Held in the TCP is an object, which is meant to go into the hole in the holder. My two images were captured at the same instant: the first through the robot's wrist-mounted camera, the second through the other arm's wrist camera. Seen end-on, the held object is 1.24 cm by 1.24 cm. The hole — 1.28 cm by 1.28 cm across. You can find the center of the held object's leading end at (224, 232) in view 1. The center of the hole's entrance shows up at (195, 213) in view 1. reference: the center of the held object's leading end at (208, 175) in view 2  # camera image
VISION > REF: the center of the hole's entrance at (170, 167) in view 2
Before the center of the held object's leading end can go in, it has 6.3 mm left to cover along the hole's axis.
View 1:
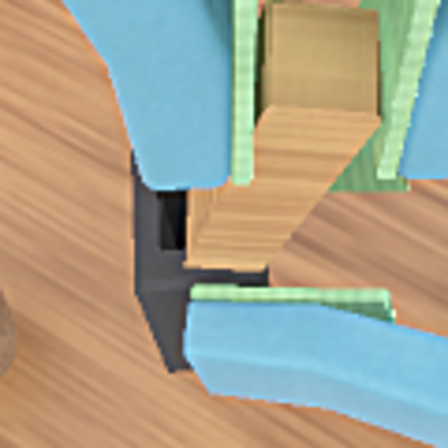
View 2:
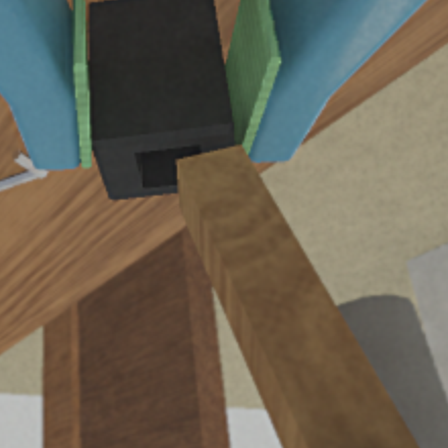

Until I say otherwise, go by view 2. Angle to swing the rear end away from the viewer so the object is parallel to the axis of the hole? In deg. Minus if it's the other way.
13

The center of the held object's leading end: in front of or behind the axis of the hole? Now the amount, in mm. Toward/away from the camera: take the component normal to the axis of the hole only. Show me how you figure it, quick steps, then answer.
View 2: tip at (208, 175), hole at (170, 167)
View 1: tip at (224, 232), hole at (195, 213)
Let g be the gap along the axis, d the offset away from view 2's camera, and s the offset to the right in view 2
s ≈ 7.1 mm
In view 2 it looks 2.0 mm out along the axis: 0.82 g + 0.57 d - 0.02 s = 2.0
In view 1 it looks 3.7 mm across the axis (right is positive): -0.98 d - 0.21 s = 3.7
Solving: g = 6.3 mm, d = -5.3 mm
Final answer: in front, 5.3 mm

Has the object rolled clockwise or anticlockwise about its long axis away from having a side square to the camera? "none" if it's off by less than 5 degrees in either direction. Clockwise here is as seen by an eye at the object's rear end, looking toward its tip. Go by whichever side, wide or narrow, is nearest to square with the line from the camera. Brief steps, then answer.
Across its tip, its midline runs from (180, 182) to (236, 168)
Square to the camera, that would run from (182, 188) to (235, 162)
So it's rolled about 18° clockwise
Final answer: clockwise

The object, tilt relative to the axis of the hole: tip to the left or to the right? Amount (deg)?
left, 13 degrees

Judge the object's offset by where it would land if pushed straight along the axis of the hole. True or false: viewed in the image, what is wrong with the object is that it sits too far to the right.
True

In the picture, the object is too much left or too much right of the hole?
Too much right
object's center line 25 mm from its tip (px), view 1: (247, 192)
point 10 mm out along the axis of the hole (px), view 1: (188, 185)
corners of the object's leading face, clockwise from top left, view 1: (191, 197), (259, 201), (257, 268), (189, 264)
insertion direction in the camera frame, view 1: [0.07, 0.45, 0.89]
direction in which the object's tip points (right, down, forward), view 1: [-0.16, 0.24, 0.96]
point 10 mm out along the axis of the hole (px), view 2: (174, 210)
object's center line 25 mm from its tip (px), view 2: (258, 274)
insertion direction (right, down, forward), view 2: [-0.03, -0.83, 0.56]
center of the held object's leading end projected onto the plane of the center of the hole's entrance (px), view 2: (205, 148)
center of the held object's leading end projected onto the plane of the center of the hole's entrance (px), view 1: (228, 249)
